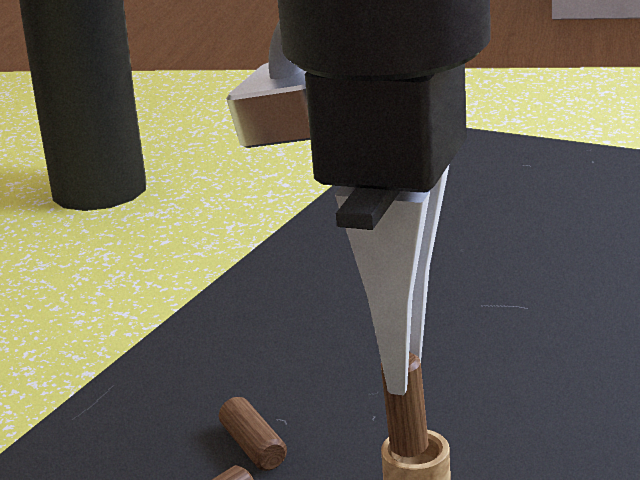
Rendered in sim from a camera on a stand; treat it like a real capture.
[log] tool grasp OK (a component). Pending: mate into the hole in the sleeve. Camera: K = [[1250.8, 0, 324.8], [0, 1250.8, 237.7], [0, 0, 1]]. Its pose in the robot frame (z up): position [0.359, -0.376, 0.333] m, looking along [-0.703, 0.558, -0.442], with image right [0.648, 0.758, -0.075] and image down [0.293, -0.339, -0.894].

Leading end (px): (409, 448)
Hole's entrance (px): (415, 447)
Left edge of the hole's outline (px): (390, 448)
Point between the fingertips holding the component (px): (404, 380)
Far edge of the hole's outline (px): (414, 433)
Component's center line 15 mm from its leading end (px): (406, 417)
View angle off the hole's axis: 54°
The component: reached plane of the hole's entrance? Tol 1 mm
Yes
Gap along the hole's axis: 0.4 mm
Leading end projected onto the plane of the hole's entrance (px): (409, 449)
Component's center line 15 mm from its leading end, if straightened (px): (407, 418)
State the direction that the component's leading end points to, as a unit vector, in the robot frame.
[0.03, 0.03, -1.00]
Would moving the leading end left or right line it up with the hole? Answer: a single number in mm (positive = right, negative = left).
2.4
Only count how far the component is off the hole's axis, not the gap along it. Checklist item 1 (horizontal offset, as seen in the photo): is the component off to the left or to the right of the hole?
Left
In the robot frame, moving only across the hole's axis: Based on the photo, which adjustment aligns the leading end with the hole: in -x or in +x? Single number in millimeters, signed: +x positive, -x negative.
1.0
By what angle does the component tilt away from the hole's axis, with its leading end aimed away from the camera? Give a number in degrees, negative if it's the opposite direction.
0
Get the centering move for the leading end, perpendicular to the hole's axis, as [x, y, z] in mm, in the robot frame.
[1.0, 2.2, 0.0]
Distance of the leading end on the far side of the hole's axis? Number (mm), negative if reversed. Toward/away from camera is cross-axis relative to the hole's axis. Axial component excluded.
-0.8
